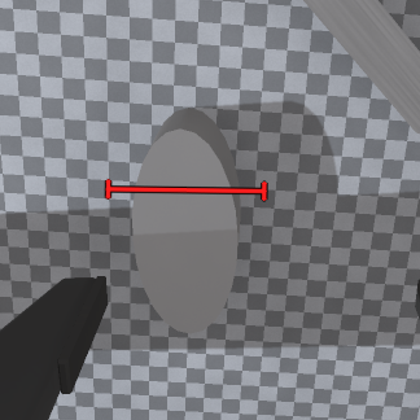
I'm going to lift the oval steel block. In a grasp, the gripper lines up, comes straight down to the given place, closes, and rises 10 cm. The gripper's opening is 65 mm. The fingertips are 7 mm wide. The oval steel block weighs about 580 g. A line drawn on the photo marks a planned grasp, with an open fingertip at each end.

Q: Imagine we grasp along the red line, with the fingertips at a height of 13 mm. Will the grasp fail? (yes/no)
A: no
